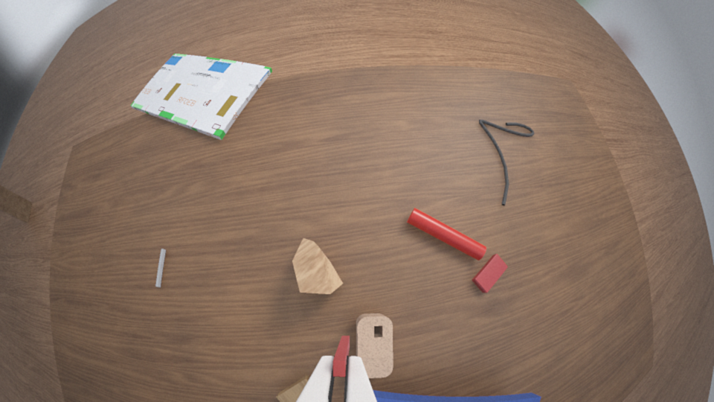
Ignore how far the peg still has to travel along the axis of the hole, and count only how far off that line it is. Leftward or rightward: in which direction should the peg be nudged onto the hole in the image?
Rightward
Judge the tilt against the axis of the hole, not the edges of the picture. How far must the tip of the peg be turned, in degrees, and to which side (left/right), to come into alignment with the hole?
2 degrees, left
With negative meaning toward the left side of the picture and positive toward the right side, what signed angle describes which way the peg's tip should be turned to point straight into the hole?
-2°
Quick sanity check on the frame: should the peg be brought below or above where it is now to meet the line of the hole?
Above
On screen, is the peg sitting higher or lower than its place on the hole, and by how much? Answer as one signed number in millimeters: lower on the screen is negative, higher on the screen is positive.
-5.1 mm
